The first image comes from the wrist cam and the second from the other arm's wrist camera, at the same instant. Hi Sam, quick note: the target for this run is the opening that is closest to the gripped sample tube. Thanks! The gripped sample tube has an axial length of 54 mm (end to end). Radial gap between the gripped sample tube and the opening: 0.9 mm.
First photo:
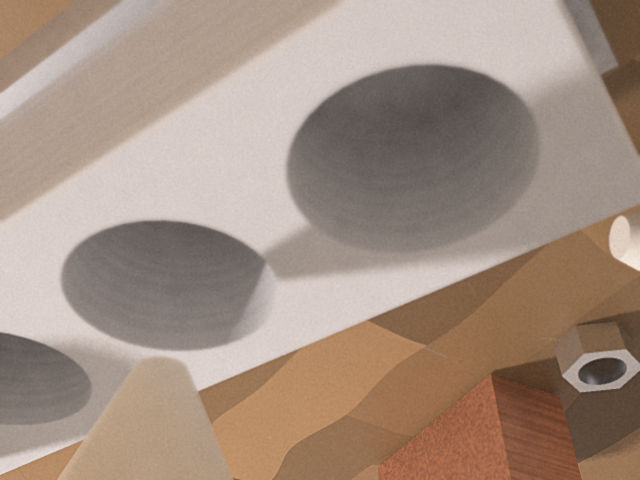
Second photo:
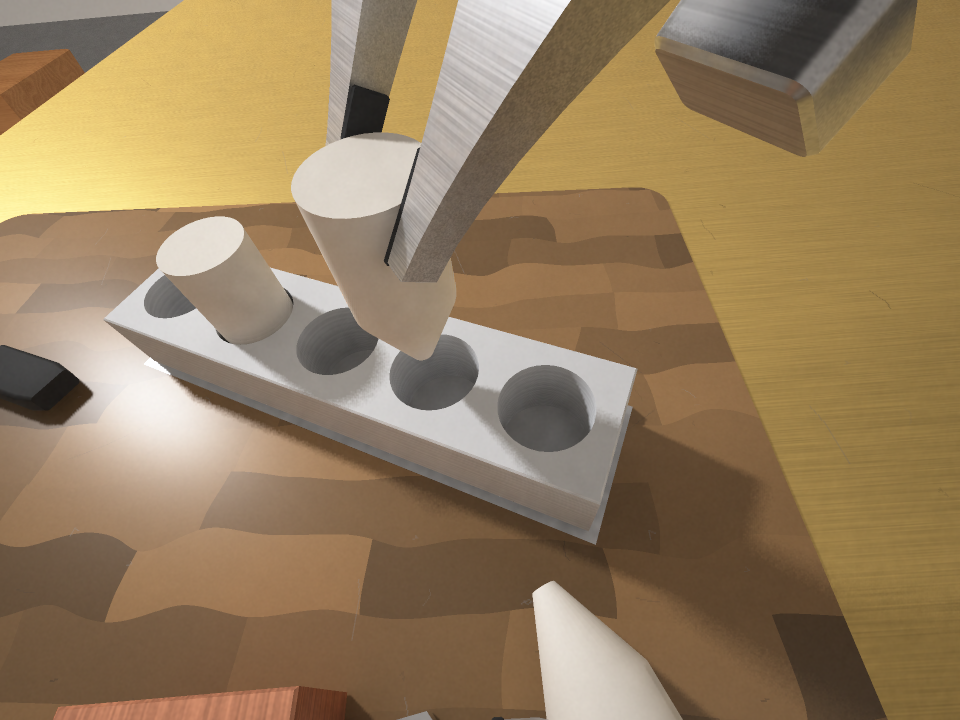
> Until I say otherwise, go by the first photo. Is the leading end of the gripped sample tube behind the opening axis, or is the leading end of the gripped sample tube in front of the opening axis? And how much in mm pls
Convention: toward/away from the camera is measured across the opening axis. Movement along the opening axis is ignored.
behind, 1.3 mm
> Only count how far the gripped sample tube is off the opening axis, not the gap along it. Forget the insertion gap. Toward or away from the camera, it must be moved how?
Toward the camera
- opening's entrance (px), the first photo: (171,292)
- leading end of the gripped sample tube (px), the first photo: (161,370)
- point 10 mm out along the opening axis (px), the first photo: (163,362)
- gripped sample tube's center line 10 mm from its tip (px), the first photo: (152,452)
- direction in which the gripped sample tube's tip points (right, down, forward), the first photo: [-0.05, -0.75, 0.66]
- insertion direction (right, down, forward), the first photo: [-0.04, -0.75, 0.66]
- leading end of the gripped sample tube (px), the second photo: (422,351)
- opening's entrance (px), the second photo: (434,370)
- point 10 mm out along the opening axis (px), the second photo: (427,350)
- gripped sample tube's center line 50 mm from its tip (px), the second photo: (368,191)
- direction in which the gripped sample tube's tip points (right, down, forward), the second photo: [0.09, 0.55, 0.83]
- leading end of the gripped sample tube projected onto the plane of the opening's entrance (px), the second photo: (429,371)
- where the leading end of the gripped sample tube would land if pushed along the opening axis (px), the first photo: (170,299)
